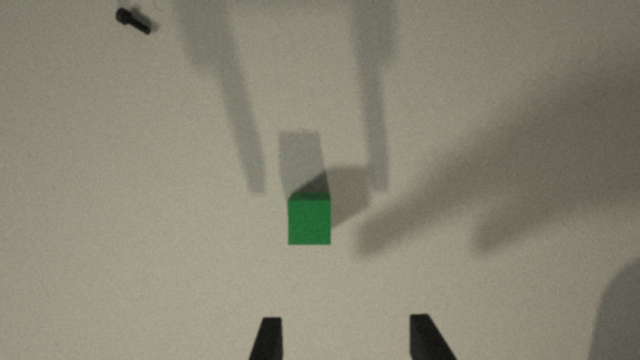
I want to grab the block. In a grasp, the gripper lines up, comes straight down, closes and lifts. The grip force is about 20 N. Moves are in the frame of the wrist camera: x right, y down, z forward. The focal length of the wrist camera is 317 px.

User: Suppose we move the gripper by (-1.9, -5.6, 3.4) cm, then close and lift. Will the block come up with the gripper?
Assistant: Yes.

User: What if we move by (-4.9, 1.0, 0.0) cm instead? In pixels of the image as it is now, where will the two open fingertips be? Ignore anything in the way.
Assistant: (190, 353) and (315, 351)

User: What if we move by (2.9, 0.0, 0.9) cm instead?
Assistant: (337, 327) and (456, 324)

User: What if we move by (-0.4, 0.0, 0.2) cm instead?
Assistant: (276, 333) and (399, 330)

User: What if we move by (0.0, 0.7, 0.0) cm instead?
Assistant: (283, 348) and (408, 345)

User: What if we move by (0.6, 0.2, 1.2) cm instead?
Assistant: (297, 328) and (413, 326)

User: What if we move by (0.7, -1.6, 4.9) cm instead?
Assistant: (301, 275) and (398, 273)
